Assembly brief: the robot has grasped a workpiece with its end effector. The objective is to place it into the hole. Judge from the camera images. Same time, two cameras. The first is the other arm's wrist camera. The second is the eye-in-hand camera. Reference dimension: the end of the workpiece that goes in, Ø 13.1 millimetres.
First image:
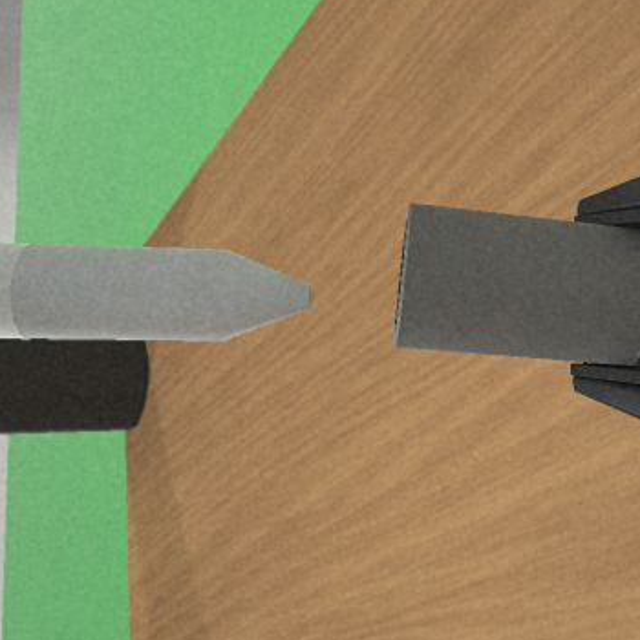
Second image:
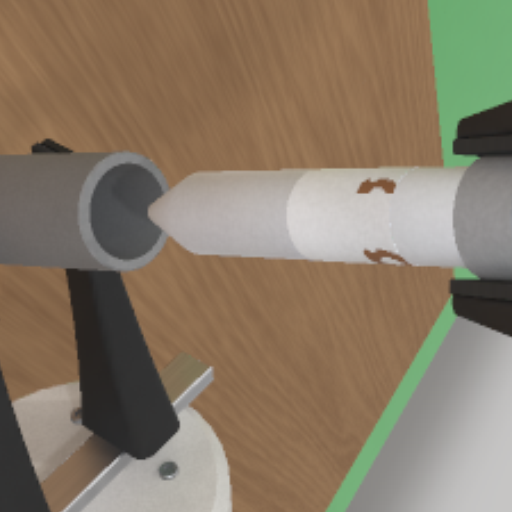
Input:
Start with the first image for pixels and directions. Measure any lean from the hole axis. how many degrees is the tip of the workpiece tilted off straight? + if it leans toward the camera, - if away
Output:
+3°
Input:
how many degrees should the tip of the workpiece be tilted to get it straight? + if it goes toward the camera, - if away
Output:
-3°
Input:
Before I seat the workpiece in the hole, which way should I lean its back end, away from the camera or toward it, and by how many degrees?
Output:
Toward the camera, by 3 degrees.
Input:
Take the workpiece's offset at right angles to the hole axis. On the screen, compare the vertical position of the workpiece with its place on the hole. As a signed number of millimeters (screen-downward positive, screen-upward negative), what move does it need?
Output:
-5 mm
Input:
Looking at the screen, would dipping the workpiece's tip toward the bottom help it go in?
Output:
Yes
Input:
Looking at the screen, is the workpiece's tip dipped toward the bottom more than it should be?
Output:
No
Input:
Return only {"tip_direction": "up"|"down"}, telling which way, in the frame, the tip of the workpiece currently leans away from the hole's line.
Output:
{"tip_direction": "up"}
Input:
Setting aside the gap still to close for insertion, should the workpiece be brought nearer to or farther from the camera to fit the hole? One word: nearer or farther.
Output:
nearer
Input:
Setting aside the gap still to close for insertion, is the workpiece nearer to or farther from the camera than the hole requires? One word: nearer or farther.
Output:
farther
